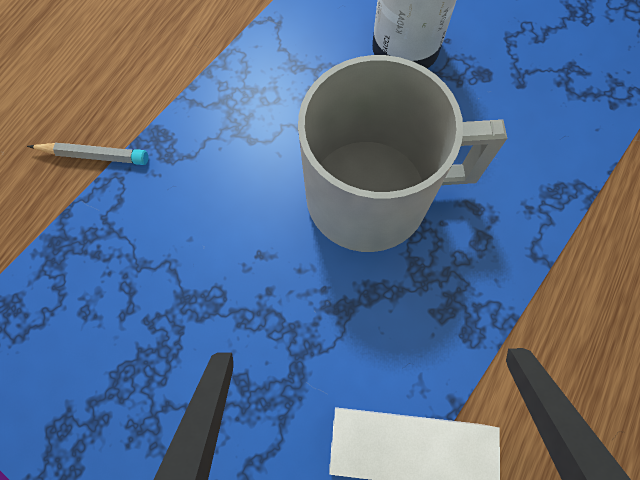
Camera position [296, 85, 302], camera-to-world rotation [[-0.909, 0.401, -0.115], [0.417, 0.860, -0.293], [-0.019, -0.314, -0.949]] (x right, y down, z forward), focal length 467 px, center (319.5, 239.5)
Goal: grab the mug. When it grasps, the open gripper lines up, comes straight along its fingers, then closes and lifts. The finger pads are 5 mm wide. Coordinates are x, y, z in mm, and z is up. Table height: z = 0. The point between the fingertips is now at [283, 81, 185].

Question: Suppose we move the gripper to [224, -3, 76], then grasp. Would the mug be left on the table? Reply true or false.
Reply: true

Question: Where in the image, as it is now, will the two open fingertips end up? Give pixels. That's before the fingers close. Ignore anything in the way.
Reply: [318, 179] and [444, 177]
